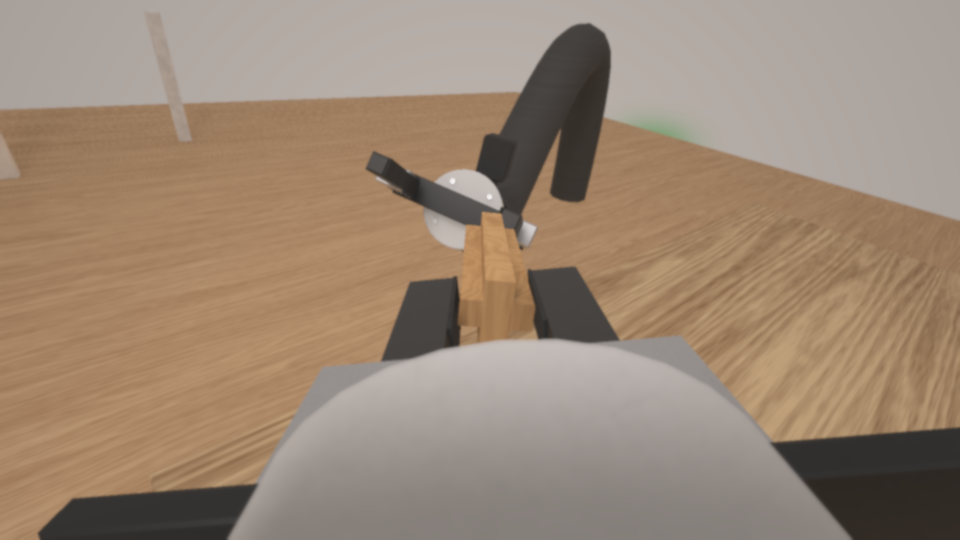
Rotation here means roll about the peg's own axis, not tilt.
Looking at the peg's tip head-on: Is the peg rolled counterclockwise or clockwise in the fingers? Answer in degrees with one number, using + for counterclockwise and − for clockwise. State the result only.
11
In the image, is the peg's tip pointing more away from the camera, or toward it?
Away
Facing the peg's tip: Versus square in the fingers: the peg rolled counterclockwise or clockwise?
Counterclockwise
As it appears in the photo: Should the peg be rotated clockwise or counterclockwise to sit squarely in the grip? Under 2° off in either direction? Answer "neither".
Counterclockwise
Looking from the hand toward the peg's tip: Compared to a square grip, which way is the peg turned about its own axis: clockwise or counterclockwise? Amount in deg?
Clockwise, 11°
